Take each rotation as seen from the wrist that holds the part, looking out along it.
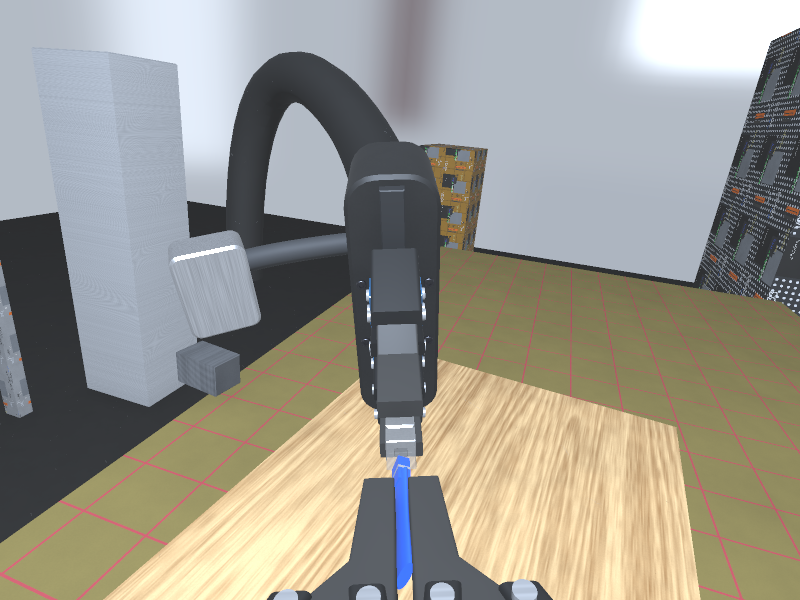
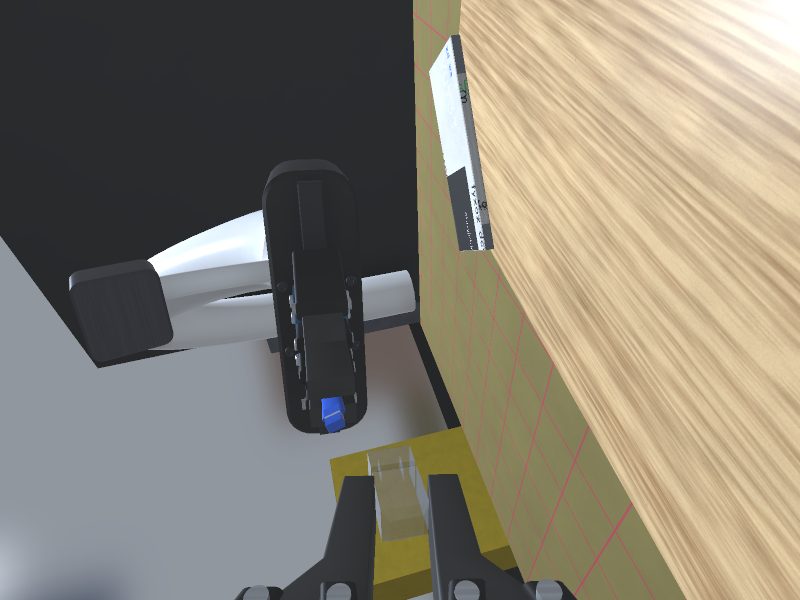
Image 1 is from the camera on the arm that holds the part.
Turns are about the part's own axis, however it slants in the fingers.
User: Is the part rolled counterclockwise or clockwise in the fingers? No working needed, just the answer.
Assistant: Clockwise
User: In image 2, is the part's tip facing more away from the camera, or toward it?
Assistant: Toward
